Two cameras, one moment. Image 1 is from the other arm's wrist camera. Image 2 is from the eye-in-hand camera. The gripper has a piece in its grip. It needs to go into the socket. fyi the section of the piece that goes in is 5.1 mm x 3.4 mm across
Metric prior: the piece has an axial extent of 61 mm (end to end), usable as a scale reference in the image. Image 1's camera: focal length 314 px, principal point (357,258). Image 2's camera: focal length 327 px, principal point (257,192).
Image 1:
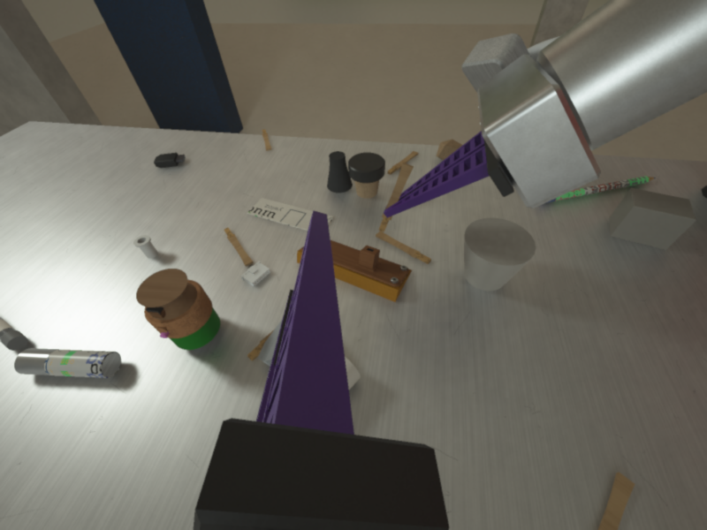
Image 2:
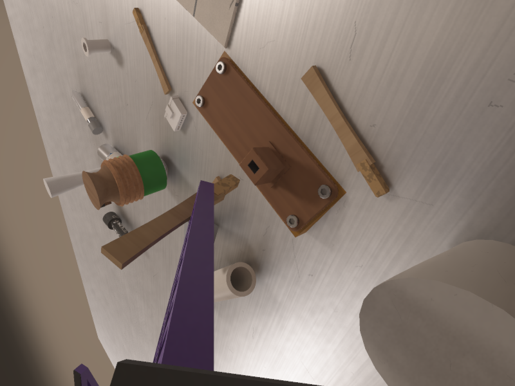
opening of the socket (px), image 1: (370,249)
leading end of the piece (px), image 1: (381,230)
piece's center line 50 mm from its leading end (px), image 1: (402,178)
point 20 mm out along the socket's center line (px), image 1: (373,229)
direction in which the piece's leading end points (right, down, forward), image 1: [-0.26, 0.69, 0.67]
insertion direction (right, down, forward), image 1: [-0.12, 0.85, 0.52]
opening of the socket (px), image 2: (253,166)
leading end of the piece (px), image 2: (235,179)
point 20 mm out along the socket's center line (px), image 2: (226,170)
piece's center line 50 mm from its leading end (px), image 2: (142,238)
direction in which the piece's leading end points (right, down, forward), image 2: [0.50, -0.38, 0.78]
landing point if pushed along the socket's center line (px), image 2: (263,175)
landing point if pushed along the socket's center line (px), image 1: (377,251)
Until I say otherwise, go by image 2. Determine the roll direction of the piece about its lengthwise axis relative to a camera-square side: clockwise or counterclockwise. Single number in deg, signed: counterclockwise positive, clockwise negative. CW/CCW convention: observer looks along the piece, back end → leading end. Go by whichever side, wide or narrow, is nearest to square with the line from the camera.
30
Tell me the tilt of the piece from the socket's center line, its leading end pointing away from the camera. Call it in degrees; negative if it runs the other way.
2
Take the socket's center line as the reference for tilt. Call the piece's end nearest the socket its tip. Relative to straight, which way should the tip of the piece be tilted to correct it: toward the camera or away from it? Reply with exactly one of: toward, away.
toward
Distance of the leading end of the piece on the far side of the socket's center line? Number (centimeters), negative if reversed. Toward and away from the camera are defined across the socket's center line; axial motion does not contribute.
-0.48
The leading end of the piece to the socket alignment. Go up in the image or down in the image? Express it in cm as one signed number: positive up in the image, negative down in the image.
0.46
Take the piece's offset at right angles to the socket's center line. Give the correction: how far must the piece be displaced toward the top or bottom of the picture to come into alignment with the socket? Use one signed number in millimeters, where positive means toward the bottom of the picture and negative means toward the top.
-4.6 mm
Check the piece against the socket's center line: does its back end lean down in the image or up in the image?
down
